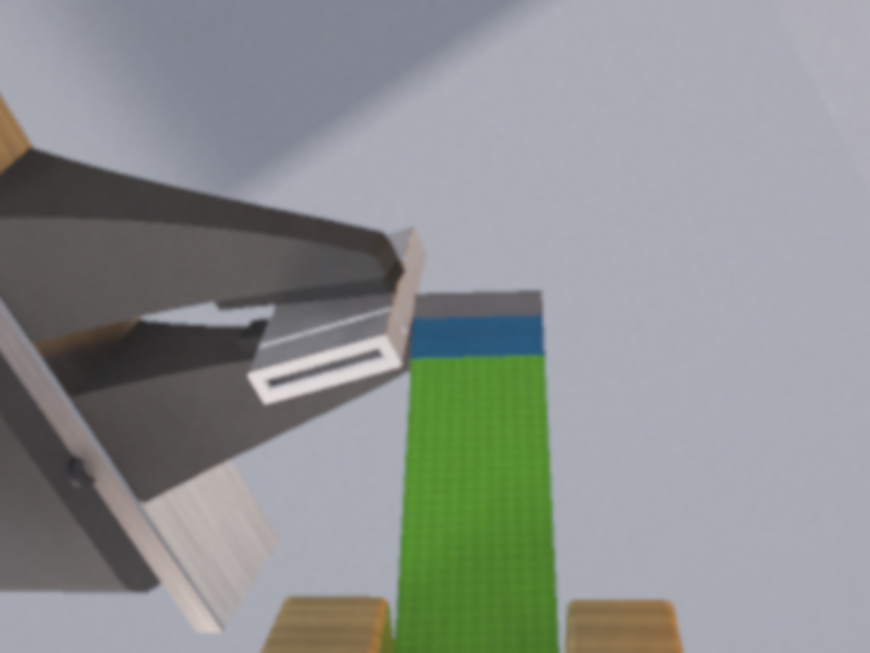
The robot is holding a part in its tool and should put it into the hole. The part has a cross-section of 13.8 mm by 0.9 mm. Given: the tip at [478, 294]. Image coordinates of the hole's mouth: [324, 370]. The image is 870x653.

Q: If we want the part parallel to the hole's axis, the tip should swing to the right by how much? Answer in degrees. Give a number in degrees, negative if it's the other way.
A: +7

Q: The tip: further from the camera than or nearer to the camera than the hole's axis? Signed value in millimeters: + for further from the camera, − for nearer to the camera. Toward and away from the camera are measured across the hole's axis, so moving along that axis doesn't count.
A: -16.6

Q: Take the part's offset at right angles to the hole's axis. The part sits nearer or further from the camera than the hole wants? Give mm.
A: Nearer, 16.6 mm.

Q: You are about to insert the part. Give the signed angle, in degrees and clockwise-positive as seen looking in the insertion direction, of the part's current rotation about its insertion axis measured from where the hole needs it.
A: +21°

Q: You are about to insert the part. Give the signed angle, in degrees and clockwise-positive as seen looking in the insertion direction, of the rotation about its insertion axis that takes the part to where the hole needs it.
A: -21°

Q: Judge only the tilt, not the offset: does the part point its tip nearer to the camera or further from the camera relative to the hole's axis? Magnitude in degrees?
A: nearer, 6°

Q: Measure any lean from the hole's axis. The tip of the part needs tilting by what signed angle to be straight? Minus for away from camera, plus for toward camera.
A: -6°
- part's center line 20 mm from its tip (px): [477, 430]
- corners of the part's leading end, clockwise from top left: [414, 293], [542, 289], [542, 295], [414, 299]
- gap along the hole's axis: 2.0 mm
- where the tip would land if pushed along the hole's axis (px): [480, 284]
